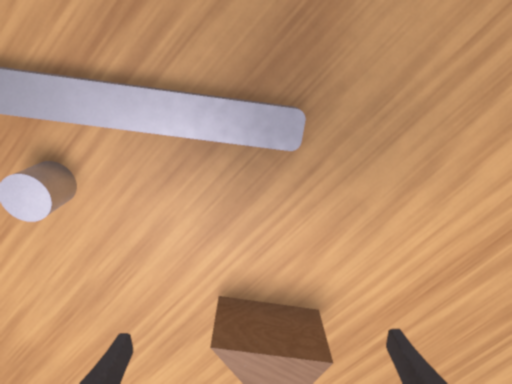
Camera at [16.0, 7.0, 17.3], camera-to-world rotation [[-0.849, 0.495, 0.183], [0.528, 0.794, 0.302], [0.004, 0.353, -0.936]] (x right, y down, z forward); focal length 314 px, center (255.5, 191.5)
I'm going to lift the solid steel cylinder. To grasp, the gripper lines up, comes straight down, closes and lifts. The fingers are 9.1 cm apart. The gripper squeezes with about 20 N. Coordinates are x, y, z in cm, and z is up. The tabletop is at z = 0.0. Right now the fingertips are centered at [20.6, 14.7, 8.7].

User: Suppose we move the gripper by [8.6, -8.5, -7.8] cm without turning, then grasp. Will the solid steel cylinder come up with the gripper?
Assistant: Yes.
